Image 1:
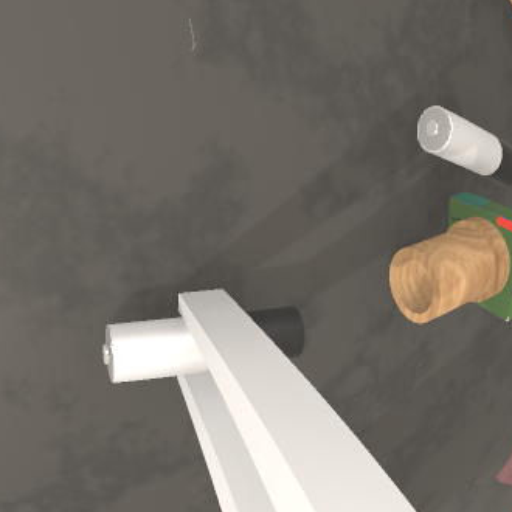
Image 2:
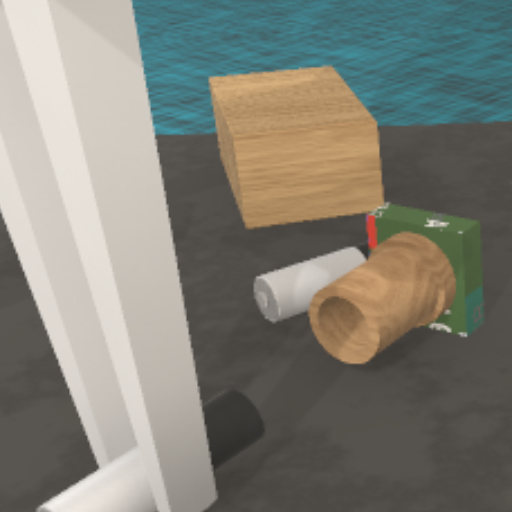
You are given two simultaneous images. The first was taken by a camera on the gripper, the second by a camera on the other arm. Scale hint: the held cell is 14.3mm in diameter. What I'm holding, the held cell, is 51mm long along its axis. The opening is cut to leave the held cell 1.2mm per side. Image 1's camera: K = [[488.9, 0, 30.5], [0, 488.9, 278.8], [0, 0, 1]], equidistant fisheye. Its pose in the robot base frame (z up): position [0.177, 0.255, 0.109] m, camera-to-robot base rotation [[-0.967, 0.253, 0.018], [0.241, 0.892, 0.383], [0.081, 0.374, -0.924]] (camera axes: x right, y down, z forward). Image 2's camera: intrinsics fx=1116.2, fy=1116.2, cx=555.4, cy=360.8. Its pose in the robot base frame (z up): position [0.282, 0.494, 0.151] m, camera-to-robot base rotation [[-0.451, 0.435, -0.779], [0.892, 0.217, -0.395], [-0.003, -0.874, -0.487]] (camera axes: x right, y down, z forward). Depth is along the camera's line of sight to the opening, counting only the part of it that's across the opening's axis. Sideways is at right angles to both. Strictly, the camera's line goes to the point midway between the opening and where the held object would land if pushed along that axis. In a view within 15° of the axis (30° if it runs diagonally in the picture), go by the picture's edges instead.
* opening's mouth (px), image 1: (413, 285)
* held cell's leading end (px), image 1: (293, 331)
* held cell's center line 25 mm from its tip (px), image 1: (206, 343)
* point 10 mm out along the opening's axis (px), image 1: (390, 295)
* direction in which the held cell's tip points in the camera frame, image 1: [1.00, -0.09, -0.04]
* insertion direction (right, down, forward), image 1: [0.97, -0.25, -0.02]
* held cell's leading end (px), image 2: (244, 414)
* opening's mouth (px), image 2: (343, 325)
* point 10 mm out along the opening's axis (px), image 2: (320, 341)
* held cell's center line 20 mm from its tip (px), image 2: (175, 459)
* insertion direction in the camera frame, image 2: [0.45, -0.44, 0.78]
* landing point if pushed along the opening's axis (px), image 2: (352, 338)
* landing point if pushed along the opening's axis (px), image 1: (405, 289)
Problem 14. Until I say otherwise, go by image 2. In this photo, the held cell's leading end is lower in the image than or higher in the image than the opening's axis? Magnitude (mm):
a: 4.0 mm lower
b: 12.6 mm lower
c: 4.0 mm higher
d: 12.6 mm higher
a
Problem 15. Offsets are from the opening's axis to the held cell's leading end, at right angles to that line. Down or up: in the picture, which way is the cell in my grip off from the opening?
down
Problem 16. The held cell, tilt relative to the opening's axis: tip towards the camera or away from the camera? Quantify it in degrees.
9° towards
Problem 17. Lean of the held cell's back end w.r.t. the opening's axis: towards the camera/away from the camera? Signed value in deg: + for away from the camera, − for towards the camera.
9
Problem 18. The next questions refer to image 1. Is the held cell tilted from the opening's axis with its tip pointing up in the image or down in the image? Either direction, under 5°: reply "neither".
down
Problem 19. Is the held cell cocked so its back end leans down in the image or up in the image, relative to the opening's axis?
up
